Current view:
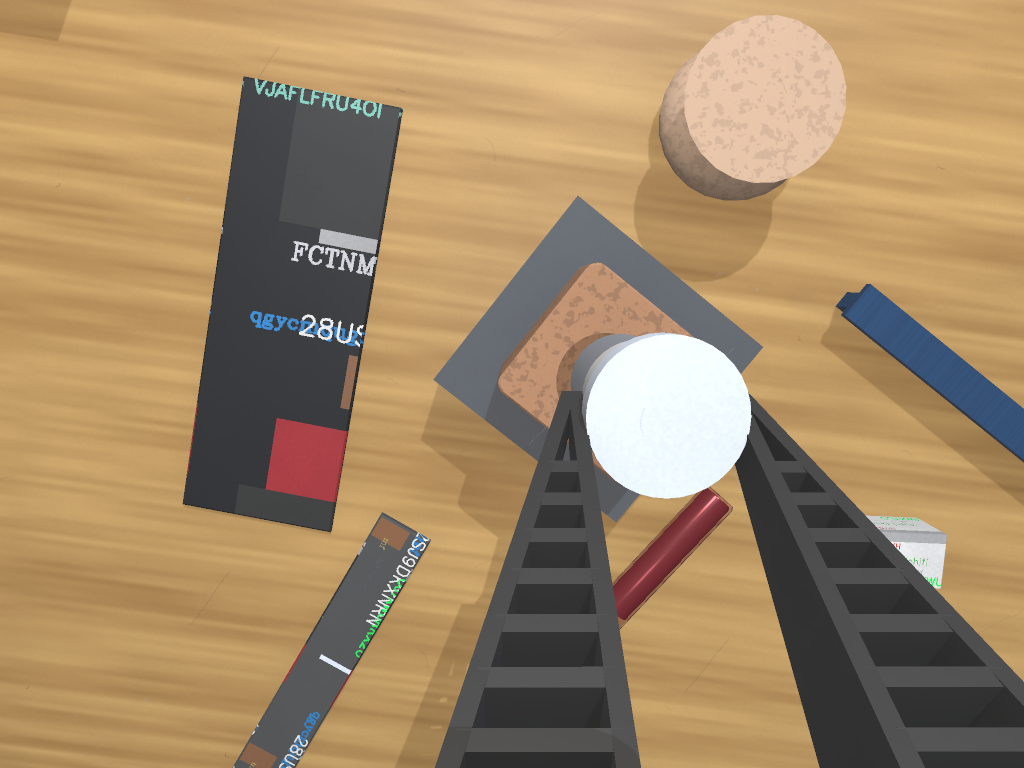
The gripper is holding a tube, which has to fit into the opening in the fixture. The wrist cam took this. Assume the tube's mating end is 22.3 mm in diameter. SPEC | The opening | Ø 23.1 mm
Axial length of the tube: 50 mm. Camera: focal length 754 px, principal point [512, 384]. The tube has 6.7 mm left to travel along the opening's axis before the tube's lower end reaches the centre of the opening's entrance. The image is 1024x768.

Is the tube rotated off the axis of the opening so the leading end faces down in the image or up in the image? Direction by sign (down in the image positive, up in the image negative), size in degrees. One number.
1
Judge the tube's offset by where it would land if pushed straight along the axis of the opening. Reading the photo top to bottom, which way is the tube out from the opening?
Toward the top
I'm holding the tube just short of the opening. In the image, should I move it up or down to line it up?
down
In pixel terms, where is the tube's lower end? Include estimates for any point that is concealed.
[619, 382]
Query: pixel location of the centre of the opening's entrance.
[605, 381]
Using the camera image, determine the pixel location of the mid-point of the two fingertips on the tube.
[652, 403]
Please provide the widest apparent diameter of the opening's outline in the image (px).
98 px
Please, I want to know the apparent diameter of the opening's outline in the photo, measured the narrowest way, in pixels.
96 px
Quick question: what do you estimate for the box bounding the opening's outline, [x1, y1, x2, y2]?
[556, 332, 654, 429]
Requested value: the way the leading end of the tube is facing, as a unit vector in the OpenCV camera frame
[-0.02, -0.11, 0.99]
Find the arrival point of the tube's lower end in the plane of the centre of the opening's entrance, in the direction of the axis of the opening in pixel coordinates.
[615, 379]
